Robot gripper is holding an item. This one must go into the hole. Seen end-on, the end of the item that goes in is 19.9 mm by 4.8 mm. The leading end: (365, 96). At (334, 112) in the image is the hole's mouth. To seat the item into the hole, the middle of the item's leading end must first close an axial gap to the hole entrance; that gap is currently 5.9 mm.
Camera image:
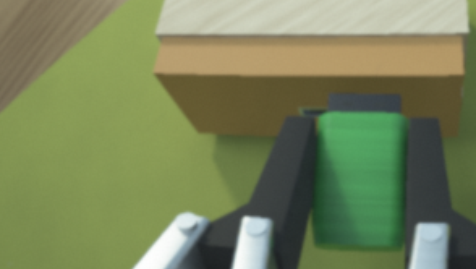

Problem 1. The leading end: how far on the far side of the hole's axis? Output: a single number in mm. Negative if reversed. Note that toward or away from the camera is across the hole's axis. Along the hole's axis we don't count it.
-23.7

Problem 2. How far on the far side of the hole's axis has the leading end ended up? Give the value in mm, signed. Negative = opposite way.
-23.7

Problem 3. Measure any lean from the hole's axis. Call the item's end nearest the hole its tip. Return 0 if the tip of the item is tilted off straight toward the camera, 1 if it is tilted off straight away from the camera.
0

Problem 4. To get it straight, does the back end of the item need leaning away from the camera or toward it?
Toward the camera

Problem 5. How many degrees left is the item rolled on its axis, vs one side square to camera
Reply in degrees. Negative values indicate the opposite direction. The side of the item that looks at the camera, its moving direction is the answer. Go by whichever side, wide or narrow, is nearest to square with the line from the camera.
6

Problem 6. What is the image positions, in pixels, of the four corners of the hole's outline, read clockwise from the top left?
(301, 108), (365, 109), (366, 116), (304, 116)

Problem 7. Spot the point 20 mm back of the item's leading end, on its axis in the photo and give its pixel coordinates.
(361, 165)

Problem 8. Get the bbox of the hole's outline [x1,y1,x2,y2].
[301, 108, 366, 116]

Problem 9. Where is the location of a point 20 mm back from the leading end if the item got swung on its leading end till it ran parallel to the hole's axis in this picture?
(362, 164)

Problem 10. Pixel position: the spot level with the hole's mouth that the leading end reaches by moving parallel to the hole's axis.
(366, 78)

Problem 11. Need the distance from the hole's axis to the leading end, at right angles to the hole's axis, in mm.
25.3
